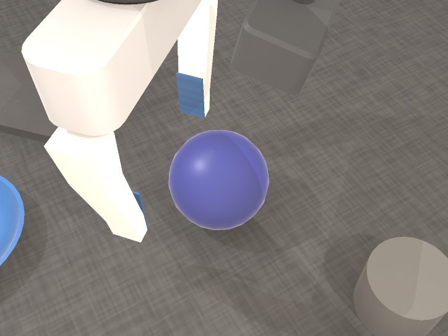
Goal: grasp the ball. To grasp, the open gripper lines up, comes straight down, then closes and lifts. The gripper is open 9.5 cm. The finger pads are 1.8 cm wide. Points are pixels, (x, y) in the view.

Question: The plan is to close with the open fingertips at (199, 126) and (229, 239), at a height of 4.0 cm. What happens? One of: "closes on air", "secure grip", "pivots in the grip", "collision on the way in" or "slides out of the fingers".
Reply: secure grip
